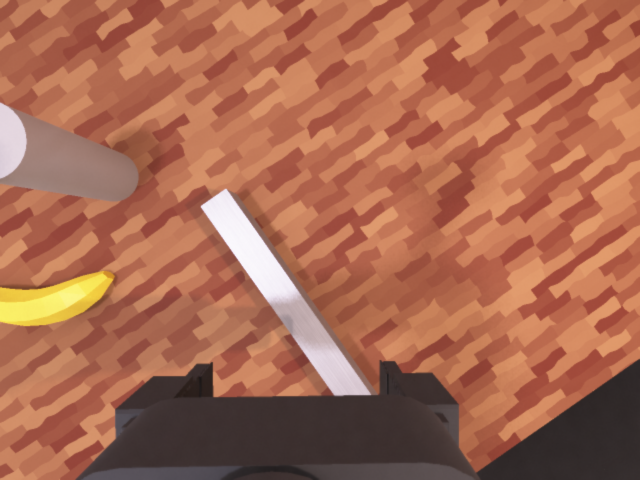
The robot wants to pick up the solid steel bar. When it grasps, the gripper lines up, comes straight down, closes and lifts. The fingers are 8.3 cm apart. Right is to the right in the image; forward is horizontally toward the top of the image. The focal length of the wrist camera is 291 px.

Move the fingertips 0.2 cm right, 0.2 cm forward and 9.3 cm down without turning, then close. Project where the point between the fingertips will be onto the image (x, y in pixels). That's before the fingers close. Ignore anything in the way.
(307, 323)

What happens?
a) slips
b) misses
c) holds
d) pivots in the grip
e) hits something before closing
a

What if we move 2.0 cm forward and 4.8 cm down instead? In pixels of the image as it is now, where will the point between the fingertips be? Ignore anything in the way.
(301, 317)

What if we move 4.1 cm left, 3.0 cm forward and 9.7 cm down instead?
(254, 288)
